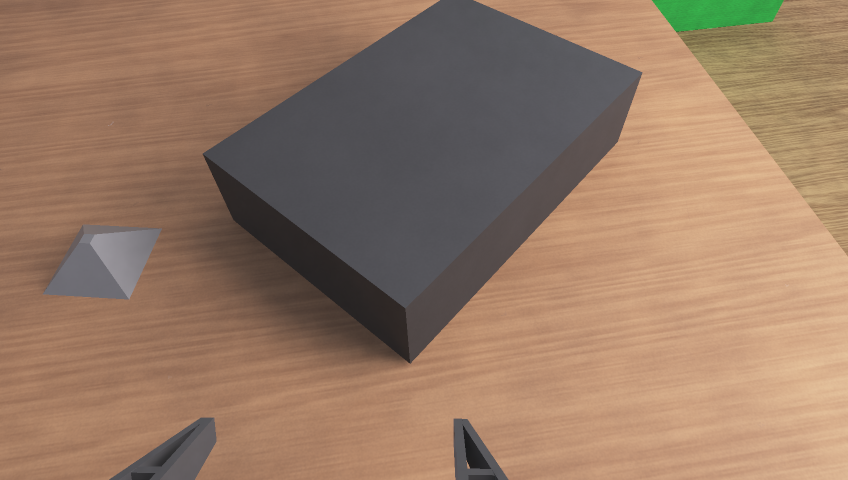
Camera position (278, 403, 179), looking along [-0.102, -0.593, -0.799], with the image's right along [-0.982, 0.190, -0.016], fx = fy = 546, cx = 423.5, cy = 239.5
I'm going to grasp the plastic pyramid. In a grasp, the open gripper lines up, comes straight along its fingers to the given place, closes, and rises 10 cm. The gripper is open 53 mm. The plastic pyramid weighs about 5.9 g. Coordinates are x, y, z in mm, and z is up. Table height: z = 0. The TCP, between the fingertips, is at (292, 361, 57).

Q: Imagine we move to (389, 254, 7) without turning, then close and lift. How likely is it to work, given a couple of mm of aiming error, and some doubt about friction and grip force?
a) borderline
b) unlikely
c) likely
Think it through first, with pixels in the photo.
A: Open fingertips: (16, 252) and (149, 252)
Their height above the table: 7 mm
Way in: clear.
The fingers overlap it by 7 mm from their tips.
They meet a corner or a slope.
That's too steep for friction to hold.
Answer: b

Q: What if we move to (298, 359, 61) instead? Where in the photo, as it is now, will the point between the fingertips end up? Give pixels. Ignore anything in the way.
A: (304, 421)

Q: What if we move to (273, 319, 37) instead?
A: (393, 301)
